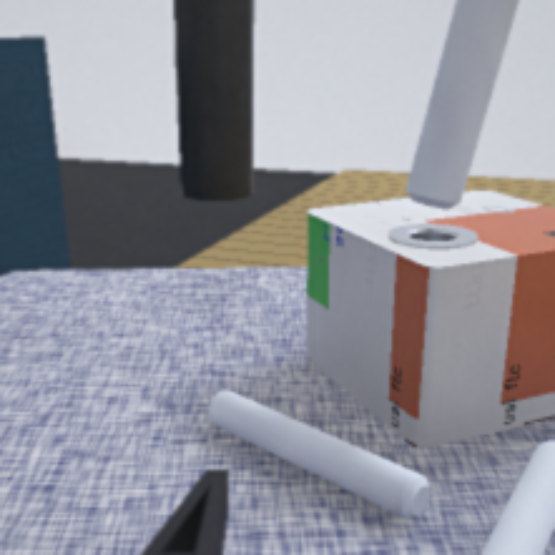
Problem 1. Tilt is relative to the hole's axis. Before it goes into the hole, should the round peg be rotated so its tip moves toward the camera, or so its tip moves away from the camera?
It should be rotated so its tip moves away from the camera.
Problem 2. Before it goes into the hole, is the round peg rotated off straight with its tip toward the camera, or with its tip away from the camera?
It's rotated with its tip toward the camera.
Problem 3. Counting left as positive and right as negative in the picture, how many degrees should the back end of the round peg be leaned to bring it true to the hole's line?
11.5°
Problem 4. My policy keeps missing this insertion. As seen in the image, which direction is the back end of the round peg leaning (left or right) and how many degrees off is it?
Right, 11.5 degrees
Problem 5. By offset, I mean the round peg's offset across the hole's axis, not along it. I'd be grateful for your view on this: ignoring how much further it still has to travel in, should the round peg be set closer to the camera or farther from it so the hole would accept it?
farther
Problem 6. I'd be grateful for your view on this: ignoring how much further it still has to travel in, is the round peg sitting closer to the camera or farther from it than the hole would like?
closer
